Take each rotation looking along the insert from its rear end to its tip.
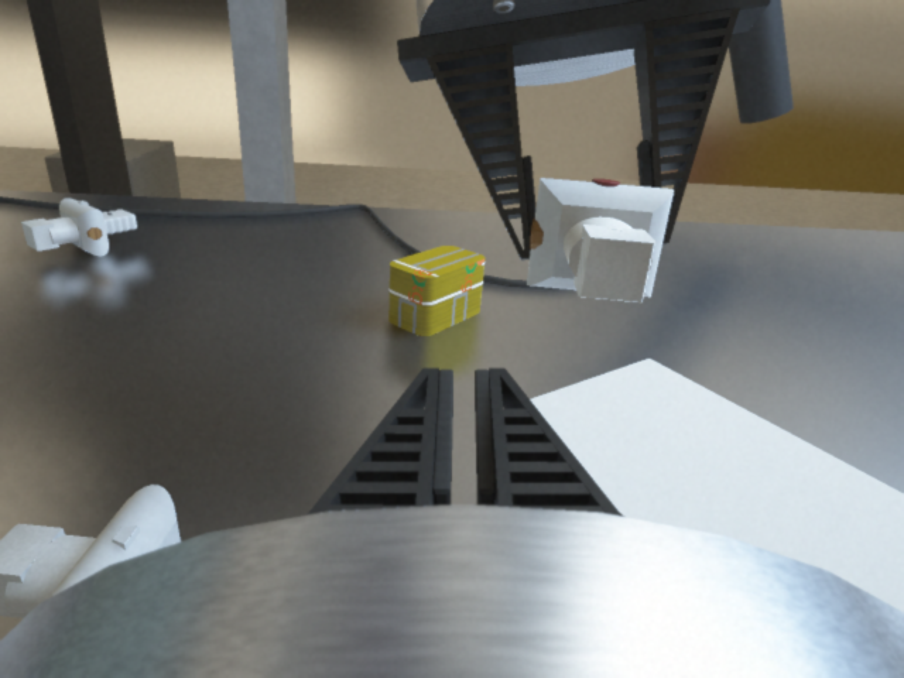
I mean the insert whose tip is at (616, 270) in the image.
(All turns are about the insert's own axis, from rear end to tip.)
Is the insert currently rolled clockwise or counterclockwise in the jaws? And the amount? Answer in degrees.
12° counterclockwise

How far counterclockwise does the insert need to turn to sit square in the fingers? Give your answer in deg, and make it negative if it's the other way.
-12

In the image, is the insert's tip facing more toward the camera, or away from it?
toward
